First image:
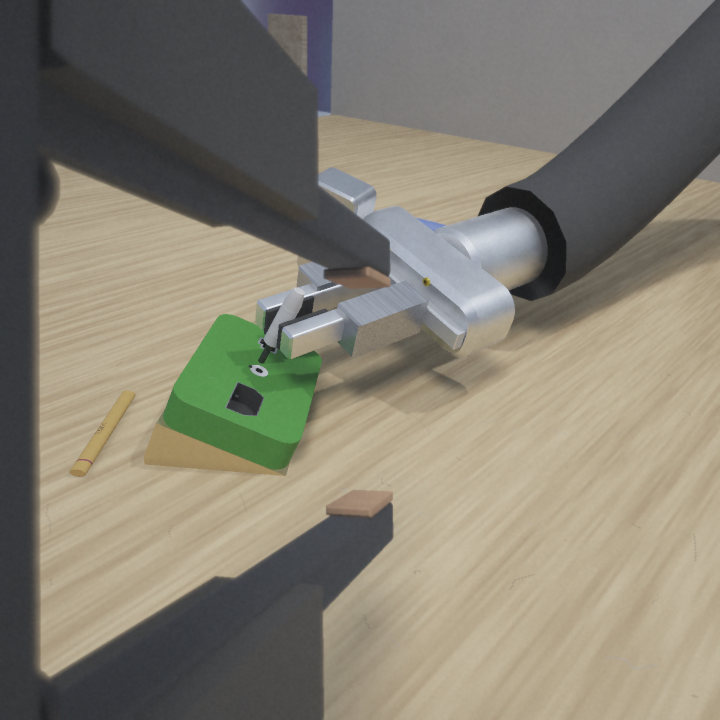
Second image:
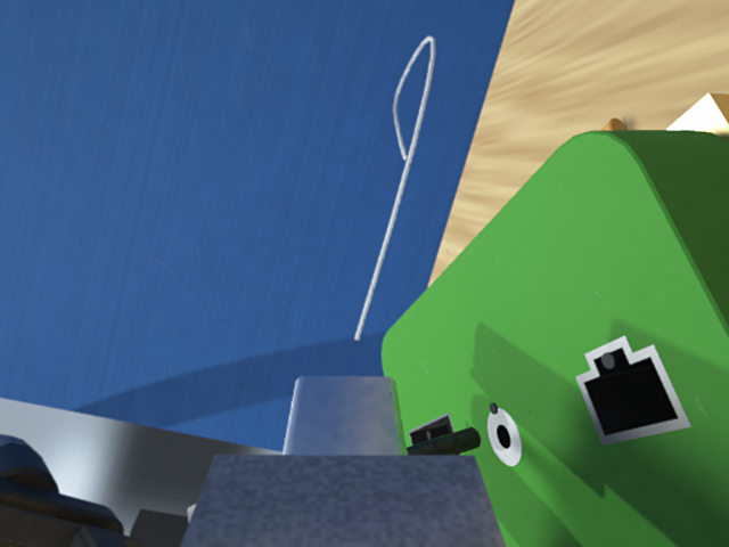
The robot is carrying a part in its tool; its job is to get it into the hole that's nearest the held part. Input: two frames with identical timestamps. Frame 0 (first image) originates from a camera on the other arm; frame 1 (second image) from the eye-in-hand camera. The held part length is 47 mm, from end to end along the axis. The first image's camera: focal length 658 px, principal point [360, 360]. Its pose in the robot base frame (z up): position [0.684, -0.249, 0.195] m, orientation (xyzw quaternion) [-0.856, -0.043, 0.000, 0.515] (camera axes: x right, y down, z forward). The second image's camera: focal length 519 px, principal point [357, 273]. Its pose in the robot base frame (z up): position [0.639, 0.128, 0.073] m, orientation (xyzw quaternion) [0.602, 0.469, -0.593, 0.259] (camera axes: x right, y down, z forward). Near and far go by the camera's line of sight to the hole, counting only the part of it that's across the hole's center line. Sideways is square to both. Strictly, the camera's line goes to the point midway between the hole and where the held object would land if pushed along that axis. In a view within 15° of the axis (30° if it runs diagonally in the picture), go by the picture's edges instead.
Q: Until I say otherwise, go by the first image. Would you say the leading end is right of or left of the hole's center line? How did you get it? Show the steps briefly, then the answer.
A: Leading end at [260, 362], hole at [259, 370]
Gap along the axis ≈ 5.0 mm
Pushed straight in, it lands at [257, 369]
Its miss has a component of 1.9 px left
Scale that way ≈ 1.95 px/mm
Offset = 1.9 / 1.95 = 1.0 mm
Answer: left
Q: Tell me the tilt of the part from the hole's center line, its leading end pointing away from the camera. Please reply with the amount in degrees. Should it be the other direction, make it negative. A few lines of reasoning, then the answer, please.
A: If it were straight, the part would be seen about 59° from end-on
It's seen about 56° from end-on
Its back end leans 59 - 56 = 3° toward the camera, so its leading end points away from the camera
Answer: 3
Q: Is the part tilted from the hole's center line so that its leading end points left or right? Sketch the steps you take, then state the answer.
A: Leading end at [260, 362]
30 mm back along its center line: [285, 317]
If it were straight, that would be at [281, 314]
The difference has a component of 4.5 px right
At about 2.05 px/mm, that's 4.5 / 2.05 = 2.2 mm
Its back end leans asin(2.2 / 30) = 4° that way, so its leading end points left
Answer: left
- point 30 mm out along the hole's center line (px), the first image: [279, 323]
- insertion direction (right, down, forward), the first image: [-0.41, 0.79, 0.45]
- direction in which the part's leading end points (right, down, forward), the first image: [-0.47, 0.73, 0.50]
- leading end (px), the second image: [477, 436]
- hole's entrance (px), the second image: [503, 436]
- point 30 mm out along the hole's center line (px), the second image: [337, 475]
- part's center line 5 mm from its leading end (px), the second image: [451, 444]
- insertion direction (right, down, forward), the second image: [0.94, -0.10, 0.33]
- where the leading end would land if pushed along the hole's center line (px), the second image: [502, 430]
